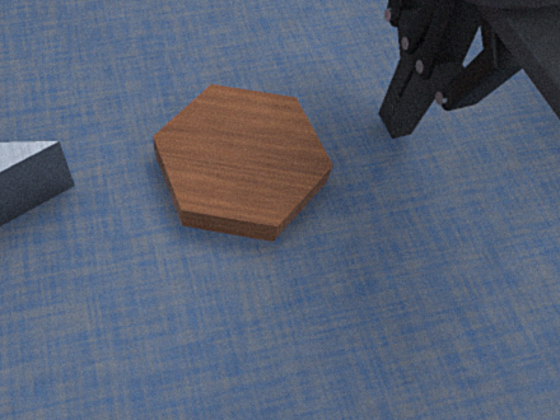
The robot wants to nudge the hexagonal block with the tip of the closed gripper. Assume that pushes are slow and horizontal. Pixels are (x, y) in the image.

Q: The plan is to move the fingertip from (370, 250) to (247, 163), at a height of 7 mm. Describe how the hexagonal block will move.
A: It slides along with almost no turn.

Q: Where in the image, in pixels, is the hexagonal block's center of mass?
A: (240, 159)
